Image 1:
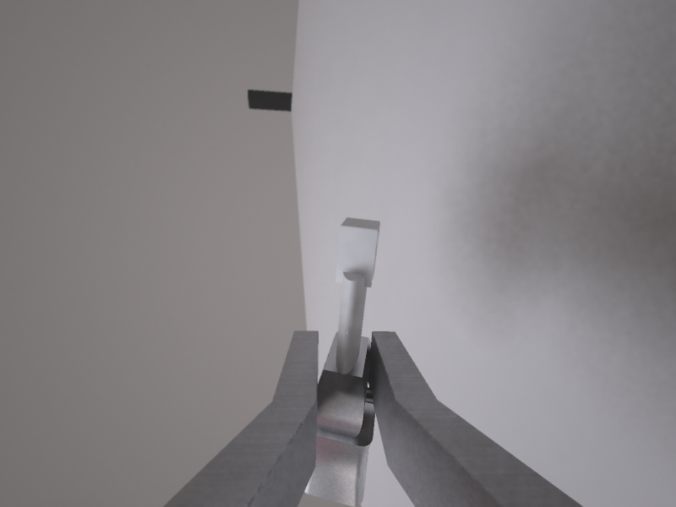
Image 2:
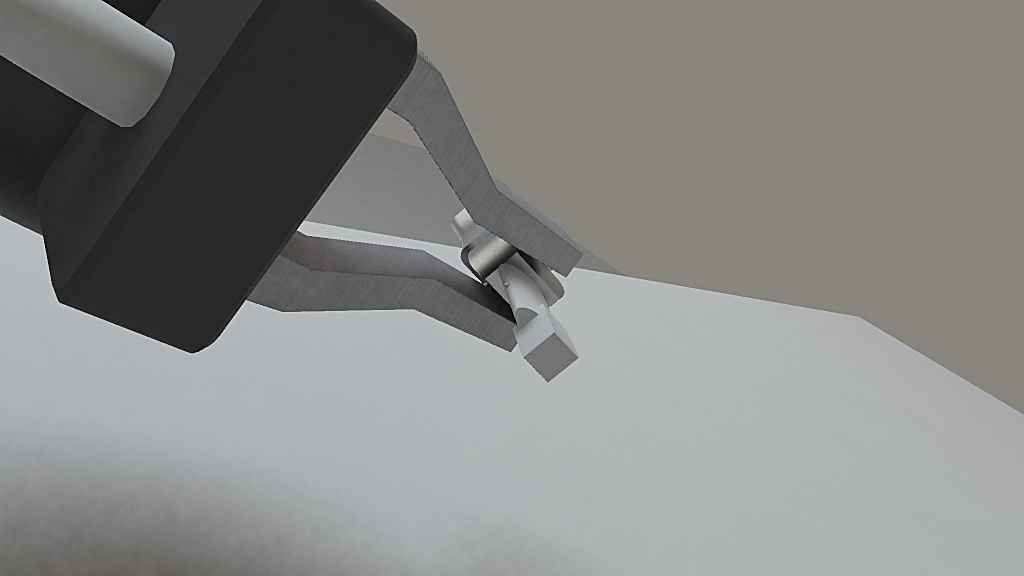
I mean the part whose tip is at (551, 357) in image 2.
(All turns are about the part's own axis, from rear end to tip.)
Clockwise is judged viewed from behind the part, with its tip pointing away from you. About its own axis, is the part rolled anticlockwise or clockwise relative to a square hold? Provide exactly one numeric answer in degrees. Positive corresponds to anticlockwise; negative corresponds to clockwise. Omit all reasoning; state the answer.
15

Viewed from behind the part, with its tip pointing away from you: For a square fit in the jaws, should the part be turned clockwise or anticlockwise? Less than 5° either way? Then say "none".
Clockwise
